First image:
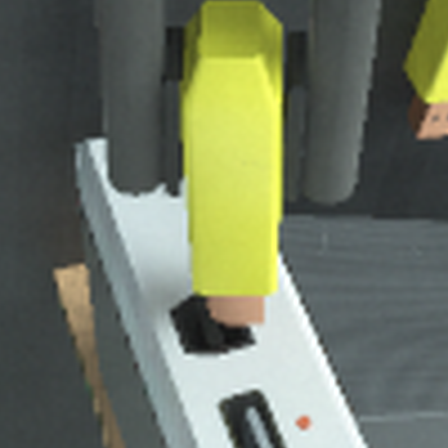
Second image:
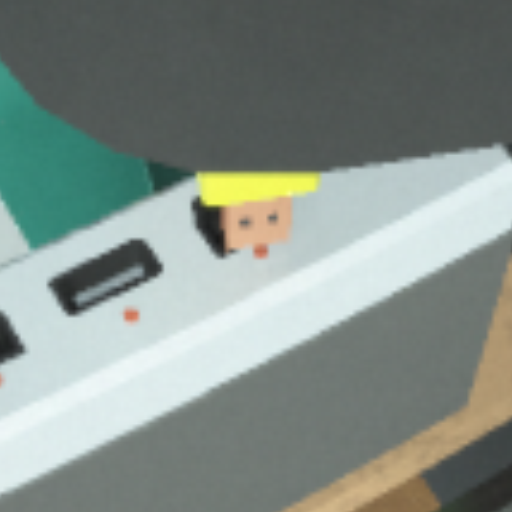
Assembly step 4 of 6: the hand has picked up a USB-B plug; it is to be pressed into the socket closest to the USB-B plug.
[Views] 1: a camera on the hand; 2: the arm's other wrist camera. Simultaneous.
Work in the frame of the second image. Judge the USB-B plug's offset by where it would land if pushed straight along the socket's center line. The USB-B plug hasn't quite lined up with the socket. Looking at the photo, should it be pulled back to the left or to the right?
It should be pulled back to the left.

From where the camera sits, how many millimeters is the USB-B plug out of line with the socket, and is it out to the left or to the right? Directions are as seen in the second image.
2.6 mm, to the right

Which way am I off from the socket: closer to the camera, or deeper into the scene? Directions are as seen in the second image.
Closer to the camera.

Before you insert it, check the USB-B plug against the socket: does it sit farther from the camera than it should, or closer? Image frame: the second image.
Closer

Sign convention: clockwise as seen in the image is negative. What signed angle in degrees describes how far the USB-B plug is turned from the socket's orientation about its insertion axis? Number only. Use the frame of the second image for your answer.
-20.4

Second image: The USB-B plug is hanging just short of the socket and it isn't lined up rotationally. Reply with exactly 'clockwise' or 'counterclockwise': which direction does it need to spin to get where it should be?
counterclockwise
